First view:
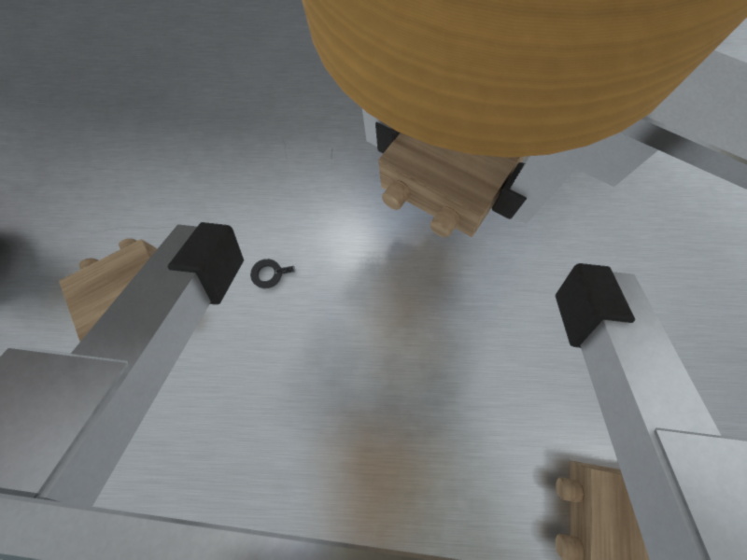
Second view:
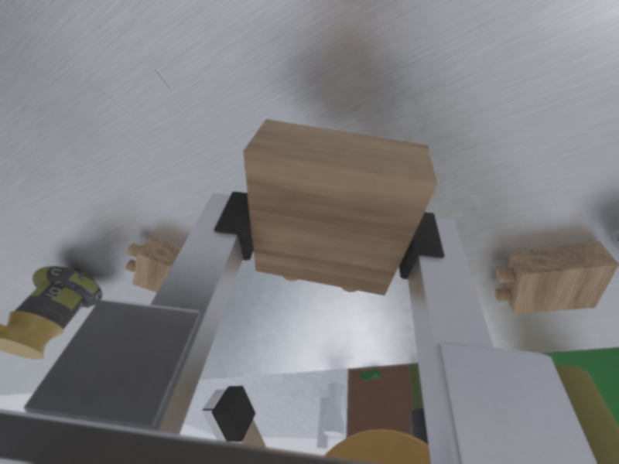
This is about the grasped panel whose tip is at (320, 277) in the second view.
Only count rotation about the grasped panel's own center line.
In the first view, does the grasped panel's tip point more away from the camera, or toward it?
toward
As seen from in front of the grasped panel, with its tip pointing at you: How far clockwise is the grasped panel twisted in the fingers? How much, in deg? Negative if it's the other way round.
-3
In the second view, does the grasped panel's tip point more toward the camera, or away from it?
away
